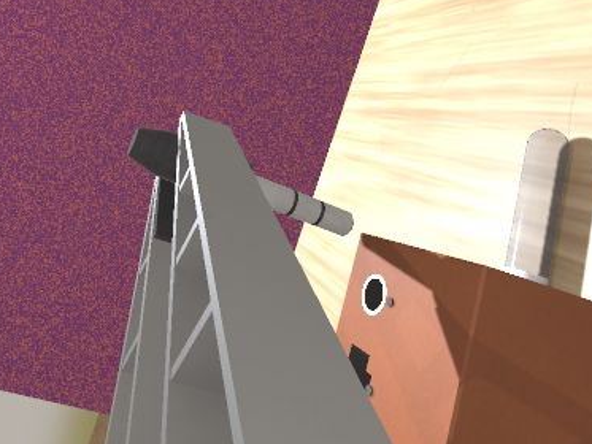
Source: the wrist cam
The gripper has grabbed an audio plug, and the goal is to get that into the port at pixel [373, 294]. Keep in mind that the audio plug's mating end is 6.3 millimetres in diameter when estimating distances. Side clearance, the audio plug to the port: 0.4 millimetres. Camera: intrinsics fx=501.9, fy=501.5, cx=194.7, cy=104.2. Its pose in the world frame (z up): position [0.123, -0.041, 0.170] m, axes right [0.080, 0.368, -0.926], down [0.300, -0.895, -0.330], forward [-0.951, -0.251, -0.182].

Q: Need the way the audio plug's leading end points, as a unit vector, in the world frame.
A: [0.00, -0.05, -1.00]
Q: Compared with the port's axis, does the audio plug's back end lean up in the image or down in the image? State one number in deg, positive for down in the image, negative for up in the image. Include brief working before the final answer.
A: Leading end at (348, 225)
50 mm back along its center line: (166, 154)
If it were straight, that would be at (161, 163)
The difference has a component of 10.1 px up in the image
At about 4.32 px/mm, that's 10.1 / 4.32 = 2.3 mm
Its back end leans asin(2.3 / 50) = 3° that way, so its leading end points down in the image
So: -3
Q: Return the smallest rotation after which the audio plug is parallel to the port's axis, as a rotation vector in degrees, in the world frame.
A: [3, 0, 0]
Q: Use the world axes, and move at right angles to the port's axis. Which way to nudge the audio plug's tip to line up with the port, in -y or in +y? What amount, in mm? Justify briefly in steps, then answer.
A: Move down in the image ≈ 13.6 mm, along [0.44, -0.90, 0.00]
Move away from the camera ≈ -11.3 mm, along [-0.90, -0.44, 0.00]
y: 13.6 × -0.9 + -11.3 × -0.44 = -7.3 mm
So: 7.3 mm -y
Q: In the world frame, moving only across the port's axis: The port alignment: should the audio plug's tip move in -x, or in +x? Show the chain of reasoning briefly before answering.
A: Move down in the image ≈ 13.6 mm, along [0.44, -0.90, 0.00]
Move away from the camera ≈ -11.3 mm, along [-0.90, -0.44, 0.00]
x: 13.6 × 0.44 + -11.3 × -0.9 = 16.2 mm
So: +x
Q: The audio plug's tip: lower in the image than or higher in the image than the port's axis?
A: higher
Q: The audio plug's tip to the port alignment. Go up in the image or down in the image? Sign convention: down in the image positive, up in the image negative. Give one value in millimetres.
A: 13.6
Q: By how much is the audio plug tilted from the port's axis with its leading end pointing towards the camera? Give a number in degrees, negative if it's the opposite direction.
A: -1
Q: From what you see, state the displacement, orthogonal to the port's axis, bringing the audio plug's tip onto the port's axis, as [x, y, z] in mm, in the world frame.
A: [16.1, -7.3, 0.0]
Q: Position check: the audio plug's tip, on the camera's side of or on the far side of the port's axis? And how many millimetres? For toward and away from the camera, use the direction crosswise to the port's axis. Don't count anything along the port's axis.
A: 11.3 mm to the far side
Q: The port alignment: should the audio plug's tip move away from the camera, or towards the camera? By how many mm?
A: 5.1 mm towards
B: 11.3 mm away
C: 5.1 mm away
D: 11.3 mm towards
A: D
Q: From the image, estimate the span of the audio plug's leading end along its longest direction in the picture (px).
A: 18
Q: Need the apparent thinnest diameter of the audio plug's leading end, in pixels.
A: 10
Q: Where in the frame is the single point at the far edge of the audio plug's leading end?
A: (343, 224)
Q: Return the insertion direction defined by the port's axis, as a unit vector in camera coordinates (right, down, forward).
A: [0.93, 0.33, 0.18]
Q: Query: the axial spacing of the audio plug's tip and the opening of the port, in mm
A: 3.5
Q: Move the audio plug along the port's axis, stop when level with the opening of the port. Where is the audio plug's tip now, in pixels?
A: (360, 229)
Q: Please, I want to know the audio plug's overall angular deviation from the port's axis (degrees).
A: 3
